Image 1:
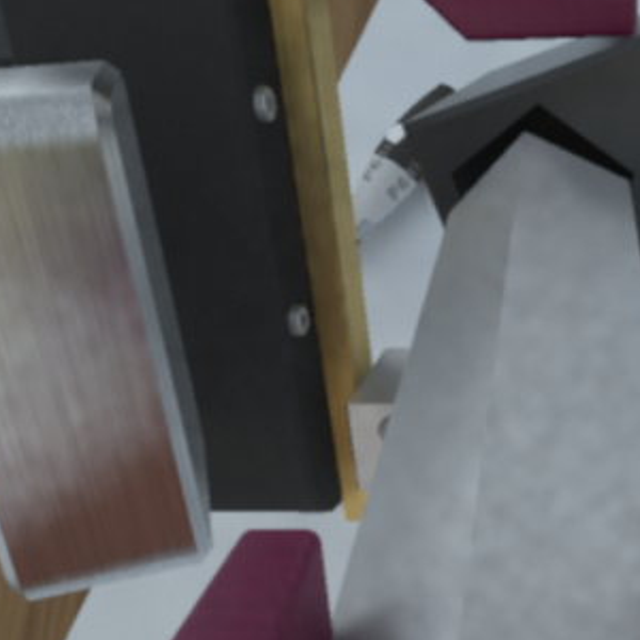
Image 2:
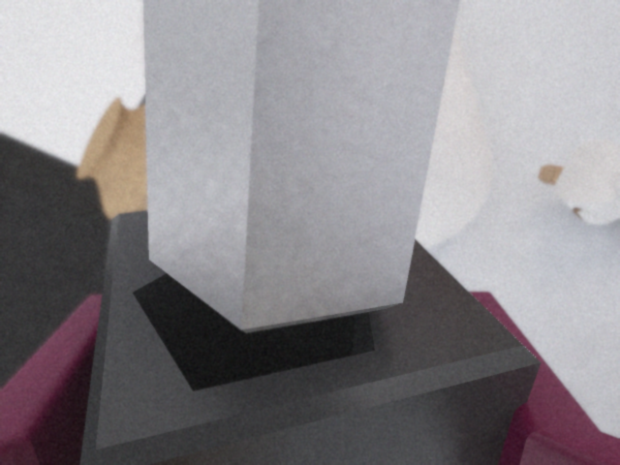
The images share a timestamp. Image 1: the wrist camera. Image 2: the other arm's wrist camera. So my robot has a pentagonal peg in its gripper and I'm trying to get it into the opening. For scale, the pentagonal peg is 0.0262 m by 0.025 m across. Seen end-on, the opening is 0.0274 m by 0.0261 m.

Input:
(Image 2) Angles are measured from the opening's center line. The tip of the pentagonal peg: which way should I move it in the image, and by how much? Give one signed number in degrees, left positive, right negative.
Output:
-5.8°

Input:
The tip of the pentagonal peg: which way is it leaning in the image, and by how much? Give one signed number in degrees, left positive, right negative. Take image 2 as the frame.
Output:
5.8°

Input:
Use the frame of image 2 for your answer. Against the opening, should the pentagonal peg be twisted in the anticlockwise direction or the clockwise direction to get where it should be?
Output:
clockwise

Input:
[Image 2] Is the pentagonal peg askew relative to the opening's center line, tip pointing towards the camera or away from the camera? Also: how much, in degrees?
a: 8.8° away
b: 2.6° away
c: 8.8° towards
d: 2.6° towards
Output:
c

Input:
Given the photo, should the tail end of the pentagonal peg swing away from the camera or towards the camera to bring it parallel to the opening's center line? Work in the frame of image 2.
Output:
Towards

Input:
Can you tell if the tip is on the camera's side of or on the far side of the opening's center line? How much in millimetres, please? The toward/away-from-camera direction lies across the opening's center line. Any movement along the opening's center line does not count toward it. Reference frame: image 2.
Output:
Far side, 0.3 mm
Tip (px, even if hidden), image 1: (543, 222)
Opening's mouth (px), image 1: (542, 203)
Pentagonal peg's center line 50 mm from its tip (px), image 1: (534, 389)
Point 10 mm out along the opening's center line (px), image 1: (529, 222)
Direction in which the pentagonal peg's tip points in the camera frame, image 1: [0.01, -0.52, 0.85]
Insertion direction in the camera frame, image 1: [0.18, -0.45, 0.88]
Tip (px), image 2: (280, 273)
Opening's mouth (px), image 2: (261, 294)
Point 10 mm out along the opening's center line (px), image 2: (257, 214)
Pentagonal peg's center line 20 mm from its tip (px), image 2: (296, 83)
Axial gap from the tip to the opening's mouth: 2.4 mm
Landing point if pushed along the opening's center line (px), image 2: (280, 291)
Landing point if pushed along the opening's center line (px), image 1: (546, 217)

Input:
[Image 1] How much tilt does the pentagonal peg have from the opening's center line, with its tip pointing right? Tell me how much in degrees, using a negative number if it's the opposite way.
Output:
-9.5

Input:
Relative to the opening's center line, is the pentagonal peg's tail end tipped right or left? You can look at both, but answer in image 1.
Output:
Right
